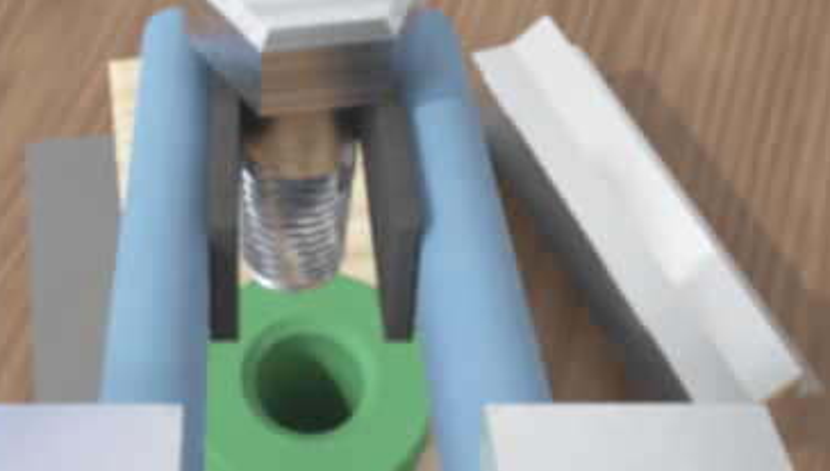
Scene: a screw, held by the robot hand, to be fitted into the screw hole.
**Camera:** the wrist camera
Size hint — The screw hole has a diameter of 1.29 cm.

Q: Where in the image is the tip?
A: x=292, y=248
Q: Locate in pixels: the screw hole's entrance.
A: x=309, y=376
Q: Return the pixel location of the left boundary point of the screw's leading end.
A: x=240, y=244
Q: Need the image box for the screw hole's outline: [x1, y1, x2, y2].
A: [254, 326, 365, 429]
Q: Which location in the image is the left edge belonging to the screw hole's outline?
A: x=254, y=371
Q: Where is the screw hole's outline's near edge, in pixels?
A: x=306, y=428
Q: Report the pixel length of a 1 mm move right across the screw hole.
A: 8.6
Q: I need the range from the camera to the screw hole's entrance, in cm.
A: 16.4 cm
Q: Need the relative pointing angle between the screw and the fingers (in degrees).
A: 71 degrees
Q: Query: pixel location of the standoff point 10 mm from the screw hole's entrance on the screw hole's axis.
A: x=312, y=333
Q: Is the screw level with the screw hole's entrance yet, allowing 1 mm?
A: no
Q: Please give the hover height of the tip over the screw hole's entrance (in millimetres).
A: 16.2 mm
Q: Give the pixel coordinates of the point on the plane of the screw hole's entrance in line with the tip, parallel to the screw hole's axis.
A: x=288, y=321
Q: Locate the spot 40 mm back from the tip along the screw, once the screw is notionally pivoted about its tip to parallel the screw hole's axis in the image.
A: x=304, y=4
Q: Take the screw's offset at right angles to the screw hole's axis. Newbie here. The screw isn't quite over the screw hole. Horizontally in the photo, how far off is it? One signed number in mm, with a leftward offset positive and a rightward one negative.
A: +2.8 mm
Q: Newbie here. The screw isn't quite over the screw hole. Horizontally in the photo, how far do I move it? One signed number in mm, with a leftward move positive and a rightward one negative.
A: -2.8 mm
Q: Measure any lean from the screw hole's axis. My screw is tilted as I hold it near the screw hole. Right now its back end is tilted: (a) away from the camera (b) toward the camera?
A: b
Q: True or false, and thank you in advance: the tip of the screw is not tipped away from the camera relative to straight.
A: False
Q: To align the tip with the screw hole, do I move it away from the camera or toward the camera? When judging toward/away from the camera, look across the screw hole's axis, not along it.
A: toward
